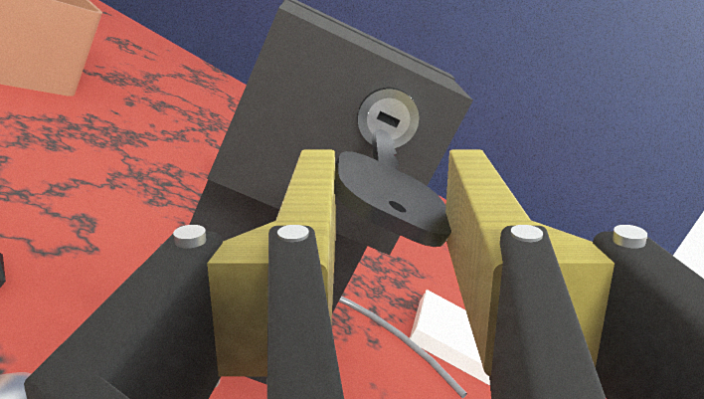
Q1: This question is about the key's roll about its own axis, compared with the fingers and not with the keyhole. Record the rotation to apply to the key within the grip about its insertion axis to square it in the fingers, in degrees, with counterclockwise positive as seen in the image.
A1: +27°
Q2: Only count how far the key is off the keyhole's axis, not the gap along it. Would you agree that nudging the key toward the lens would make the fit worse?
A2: No
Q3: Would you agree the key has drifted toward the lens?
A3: No
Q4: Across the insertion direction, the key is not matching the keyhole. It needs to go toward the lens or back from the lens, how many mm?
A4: Toward the lens, 1.4 mm.
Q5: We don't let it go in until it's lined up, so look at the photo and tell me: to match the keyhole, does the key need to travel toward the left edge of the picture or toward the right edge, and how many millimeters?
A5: Toward the right edge, 2.7 mm
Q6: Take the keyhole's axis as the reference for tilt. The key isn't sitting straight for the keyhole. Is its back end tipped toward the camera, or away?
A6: Away
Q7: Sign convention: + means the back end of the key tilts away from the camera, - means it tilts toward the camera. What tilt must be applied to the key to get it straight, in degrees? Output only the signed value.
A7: -3
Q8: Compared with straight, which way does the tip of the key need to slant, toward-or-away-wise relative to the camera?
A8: Away from the camera
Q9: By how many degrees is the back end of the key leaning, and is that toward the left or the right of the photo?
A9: 3°, toward the left.
